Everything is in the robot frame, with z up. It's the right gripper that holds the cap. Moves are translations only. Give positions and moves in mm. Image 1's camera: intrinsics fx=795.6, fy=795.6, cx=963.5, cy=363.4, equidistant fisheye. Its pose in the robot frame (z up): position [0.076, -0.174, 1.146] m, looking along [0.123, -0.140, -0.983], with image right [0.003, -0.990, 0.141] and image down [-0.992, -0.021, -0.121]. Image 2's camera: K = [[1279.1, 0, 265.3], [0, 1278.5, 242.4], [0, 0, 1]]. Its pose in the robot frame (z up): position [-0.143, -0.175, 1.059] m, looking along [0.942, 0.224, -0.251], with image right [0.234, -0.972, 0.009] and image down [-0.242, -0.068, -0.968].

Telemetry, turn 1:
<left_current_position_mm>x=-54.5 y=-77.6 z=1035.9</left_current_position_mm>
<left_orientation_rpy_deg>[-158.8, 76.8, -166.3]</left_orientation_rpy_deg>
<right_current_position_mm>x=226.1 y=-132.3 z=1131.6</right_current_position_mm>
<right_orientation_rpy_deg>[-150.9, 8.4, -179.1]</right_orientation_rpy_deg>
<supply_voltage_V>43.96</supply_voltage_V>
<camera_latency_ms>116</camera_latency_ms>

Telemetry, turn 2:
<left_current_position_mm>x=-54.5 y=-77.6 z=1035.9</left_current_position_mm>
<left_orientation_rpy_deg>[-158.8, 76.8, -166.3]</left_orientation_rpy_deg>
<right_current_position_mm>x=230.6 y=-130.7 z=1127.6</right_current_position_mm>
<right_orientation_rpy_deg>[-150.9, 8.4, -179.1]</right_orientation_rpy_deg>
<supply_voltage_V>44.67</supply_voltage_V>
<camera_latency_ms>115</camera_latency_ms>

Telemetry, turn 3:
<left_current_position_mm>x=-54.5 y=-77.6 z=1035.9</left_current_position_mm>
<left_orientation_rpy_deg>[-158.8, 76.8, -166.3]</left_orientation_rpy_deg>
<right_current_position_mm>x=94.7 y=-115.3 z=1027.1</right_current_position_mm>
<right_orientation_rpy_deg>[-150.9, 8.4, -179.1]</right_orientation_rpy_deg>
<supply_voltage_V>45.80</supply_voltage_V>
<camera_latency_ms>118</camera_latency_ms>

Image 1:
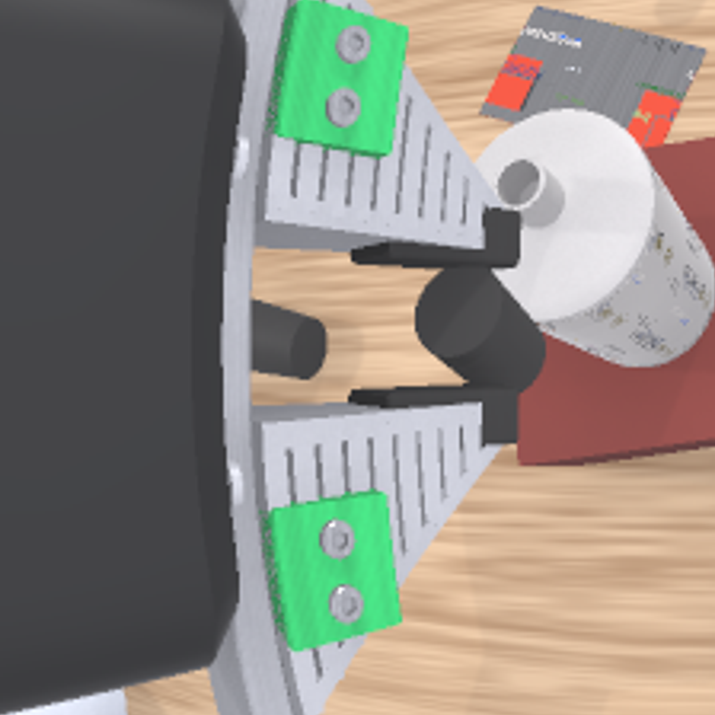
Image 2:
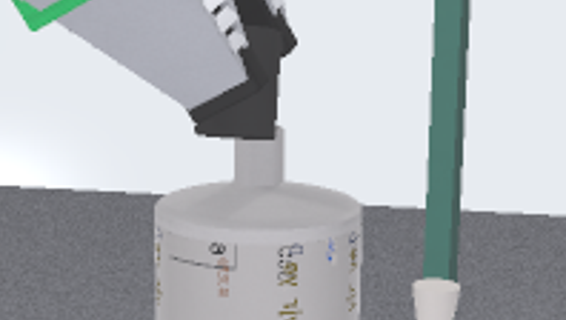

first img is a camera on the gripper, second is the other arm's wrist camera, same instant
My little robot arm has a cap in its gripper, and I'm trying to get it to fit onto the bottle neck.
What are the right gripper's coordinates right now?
x=94.7 y=-115.3 z=1027.1
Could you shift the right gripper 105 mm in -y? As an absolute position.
x=94.7 y=-220.3 z=1027.1
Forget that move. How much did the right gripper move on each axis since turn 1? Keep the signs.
x=-131.4 y=17.0 z=-104.5
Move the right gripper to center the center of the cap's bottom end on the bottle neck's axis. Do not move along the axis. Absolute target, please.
x=127.2 y=-112.1 z=1027.1
